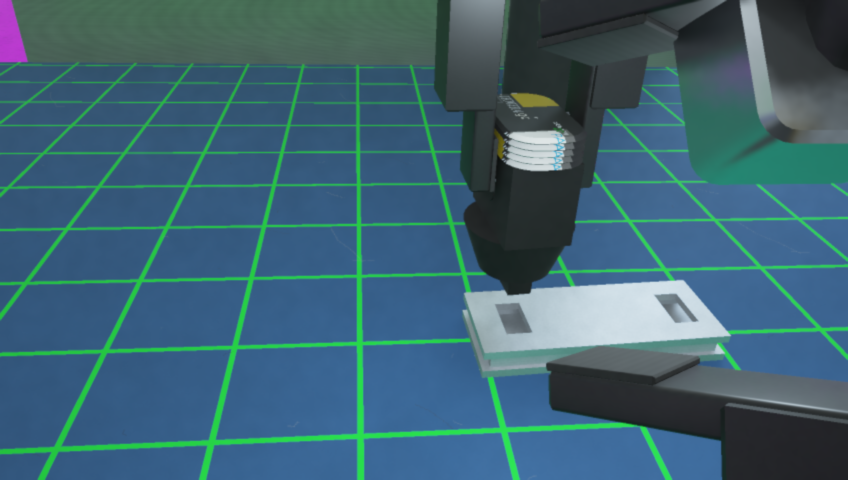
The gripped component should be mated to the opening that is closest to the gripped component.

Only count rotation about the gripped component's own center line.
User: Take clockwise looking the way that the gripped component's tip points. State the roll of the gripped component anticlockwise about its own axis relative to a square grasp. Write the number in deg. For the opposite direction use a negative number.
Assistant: 3
